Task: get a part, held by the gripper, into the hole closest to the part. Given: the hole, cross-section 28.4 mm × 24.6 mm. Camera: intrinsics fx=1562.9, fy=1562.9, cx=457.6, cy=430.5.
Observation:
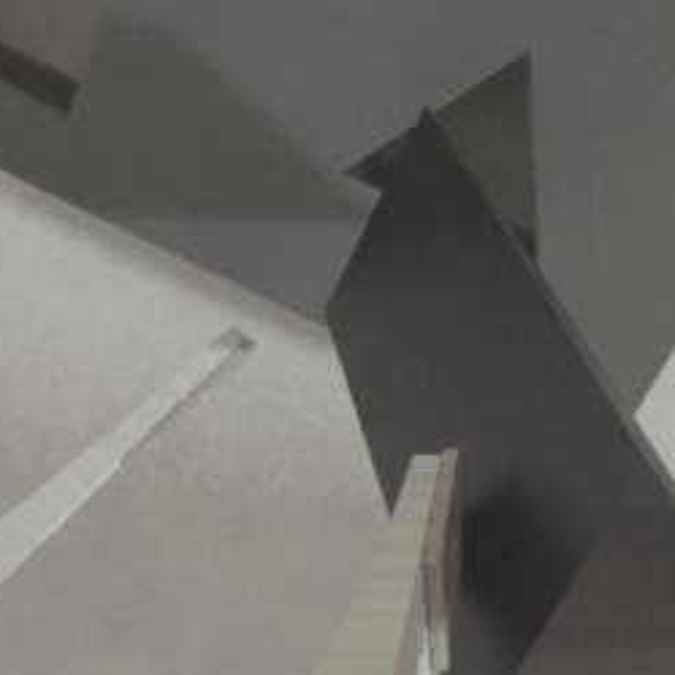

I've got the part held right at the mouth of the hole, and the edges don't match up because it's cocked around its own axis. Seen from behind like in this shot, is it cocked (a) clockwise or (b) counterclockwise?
b

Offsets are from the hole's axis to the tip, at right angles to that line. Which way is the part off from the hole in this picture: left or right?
left

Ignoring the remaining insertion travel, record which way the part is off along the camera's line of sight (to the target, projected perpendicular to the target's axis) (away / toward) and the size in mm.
Away, 4.3 mm

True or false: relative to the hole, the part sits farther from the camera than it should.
True

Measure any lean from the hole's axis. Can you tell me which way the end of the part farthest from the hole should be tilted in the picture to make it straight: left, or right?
Left
